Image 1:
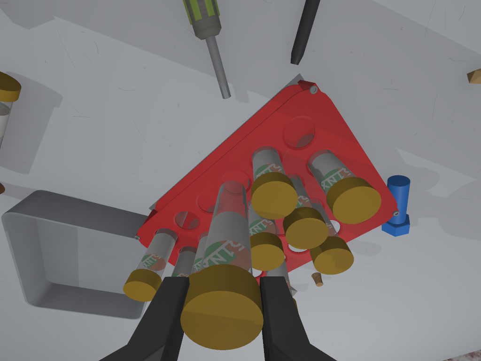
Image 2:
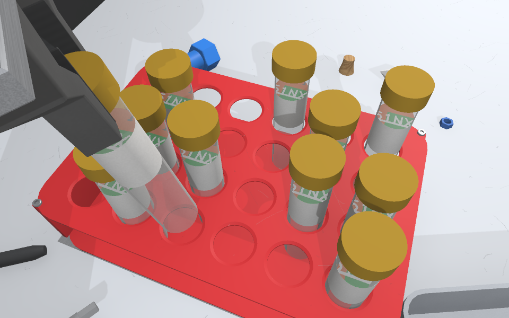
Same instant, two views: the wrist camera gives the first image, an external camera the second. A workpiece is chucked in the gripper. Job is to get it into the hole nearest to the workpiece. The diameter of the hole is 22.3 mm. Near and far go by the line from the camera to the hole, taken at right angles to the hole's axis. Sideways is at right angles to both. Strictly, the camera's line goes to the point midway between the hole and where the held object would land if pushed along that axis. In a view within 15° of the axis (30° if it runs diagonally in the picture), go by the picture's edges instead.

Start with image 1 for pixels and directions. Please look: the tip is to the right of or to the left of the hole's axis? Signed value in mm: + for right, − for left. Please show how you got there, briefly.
Tip at (232, 192), hole at (236, 183)
Gap along the axis ≈ 14.5 mm
Pushed straight in, it lands at (233, 183)
Its miss has a component of 2.6 px left
Scale that way ≈ 1.21 px/mm
Offset = 2.6 / 1.21 = 2.1 mm
So: -2.1
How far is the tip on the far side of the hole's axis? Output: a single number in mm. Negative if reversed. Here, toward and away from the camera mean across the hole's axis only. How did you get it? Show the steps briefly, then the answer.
Image 1: tip at (232, 192), hole at (236, 183)
Image 2: tip at (179, 215), hole at (182, 224)
Let g be the gap along the axis, d the offset away from image 1's camera, and s the offset to the right in image 1
s ≈ -2.1 mm
In image 1 it looks 7.5 mm out along the axis: 0.5 g + 0.87 d + 0.01 s = 7.5
In image 2 it looks 0.2 mm across the axis (right is positive): 1.0 d + 0.08 s = 0.2
Solving: g = 14.4 mm, d = 0.4 mm
So: +0.4
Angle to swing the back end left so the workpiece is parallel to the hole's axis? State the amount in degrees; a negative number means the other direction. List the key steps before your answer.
Tip at (232, 192)
50 mm back along its center line: (229, 228)
If it were straight, that would be at (226, 241)
The difference has a component of 1.4 px right
At about 1.85 px/mm, that's 1.4 / 1.85 = 0.8 mm
Its back end leans asin(0.8 / 50) = 1° that way, so its tip points left
So: +1
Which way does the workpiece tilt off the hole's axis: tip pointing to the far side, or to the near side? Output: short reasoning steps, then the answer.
If it were straight, the workpiece would be seen about 33° from end-on
It's seen about 23° from end-on
Its back end leans 33 - 23 = 10° to the near side, so its tip points to the far side
So: far side
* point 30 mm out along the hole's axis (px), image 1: (234, 204)
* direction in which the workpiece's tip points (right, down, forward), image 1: [-0.01, -0.33, 0.94]
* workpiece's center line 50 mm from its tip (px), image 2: (137, 165)
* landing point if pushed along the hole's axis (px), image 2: (184, 227)
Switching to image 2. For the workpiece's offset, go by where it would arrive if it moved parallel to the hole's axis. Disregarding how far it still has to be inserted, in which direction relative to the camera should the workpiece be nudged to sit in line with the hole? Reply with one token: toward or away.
away
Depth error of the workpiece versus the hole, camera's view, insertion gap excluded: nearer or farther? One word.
nearer
